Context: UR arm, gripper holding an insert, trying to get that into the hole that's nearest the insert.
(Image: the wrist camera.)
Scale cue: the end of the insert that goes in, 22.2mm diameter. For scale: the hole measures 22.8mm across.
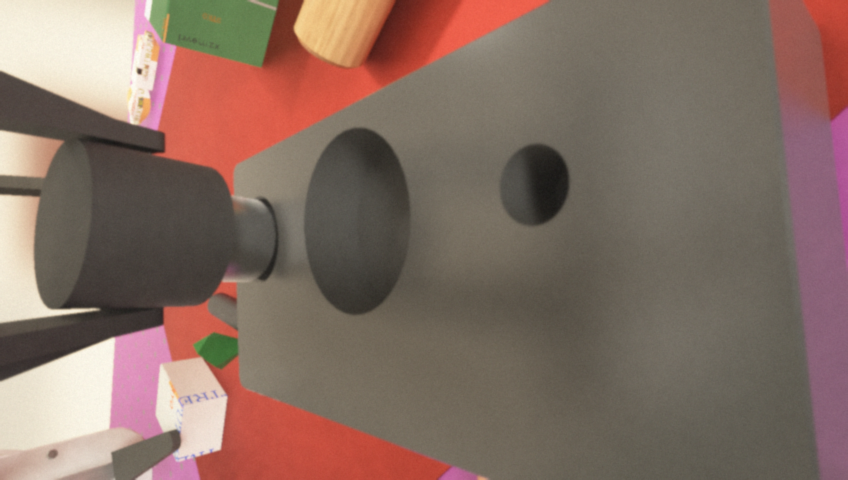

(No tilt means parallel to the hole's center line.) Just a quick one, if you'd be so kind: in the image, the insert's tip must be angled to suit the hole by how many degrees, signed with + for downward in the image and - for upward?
-5°
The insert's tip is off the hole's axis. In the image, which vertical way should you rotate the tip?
Up
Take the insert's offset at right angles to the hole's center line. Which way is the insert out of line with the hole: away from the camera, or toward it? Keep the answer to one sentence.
It is out of line toward the camera.
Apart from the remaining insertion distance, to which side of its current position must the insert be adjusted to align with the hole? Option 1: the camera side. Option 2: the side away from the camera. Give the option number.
2
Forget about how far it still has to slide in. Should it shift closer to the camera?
No
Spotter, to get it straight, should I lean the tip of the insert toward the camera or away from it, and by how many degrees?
Toward the camera, 10°
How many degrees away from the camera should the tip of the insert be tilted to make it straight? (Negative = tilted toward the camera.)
-10°
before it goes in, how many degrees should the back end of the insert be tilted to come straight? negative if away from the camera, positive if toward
-10°
